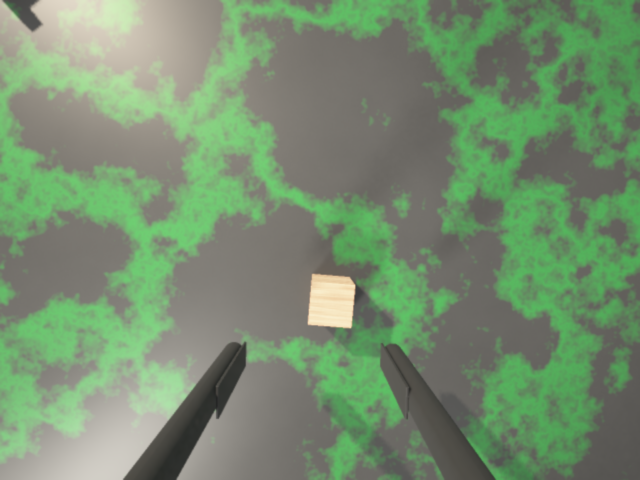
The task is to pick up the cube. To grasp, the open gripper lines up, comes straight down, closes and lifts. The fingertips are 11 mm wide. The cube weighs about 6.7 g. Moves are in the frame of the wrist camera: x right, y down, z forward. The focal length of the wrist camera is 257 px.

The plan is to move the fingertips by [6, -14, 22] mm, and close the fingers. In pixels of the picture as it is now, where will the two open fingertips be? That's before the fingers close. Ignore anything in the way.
[268, 310] and [381, 311]

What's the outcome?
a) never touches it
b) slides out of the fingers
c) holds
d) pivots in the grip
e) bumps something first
c
